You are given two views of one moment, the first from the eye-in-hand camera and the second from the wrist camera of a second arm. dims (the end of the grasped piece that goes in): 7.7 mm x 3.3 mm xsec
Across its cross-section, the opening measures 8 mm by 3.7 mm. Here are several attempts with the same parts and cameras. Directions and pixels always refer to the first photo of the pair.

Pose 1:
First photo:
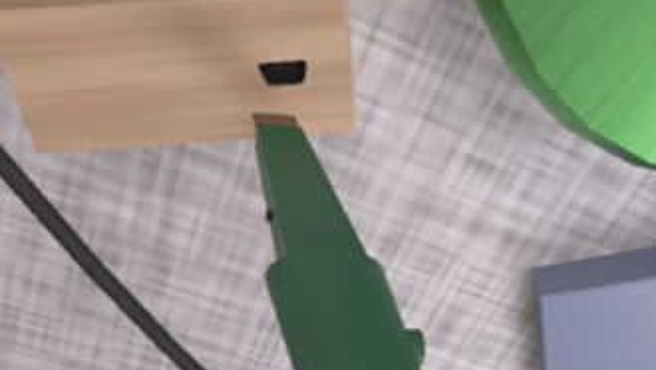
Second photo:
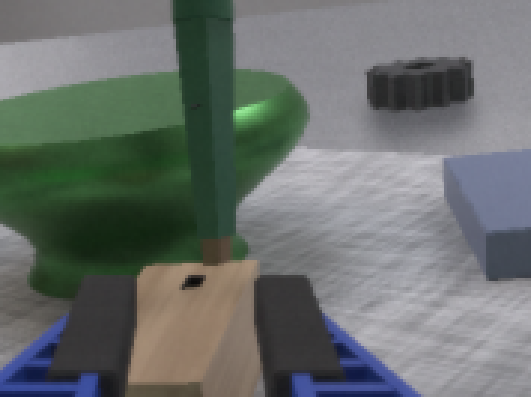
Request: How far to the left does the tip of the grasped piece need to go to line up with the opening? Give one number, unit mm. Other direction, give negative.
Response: -1.1
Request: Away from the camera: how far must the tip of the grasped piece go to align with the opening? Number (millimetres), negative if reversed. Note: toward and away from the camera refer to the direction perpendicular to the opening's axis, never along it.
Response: -6.7
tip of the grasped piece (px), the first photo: (273, 122)
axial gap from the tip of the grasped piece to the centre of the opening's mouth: 4.6 mm

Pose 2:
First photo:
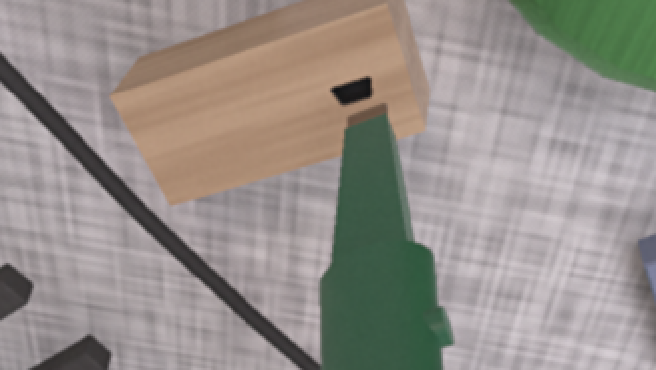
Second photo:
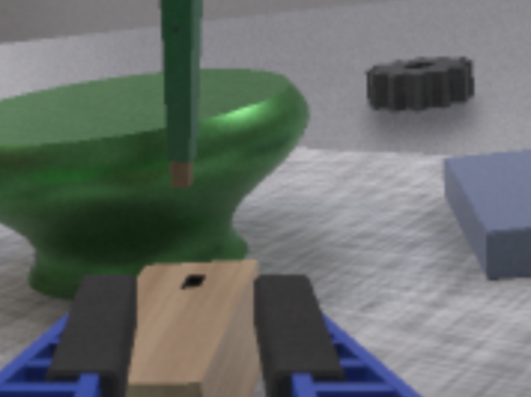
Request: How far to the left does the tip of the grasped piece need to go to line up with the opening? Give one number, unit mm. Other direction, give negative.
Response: 4.0
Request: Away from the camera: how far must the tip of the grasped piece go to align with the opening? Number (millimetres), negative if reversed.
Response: 4.1
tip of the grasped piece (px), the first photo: (369, 117)
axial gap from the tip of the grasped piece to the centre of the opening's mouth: 18.7 mm
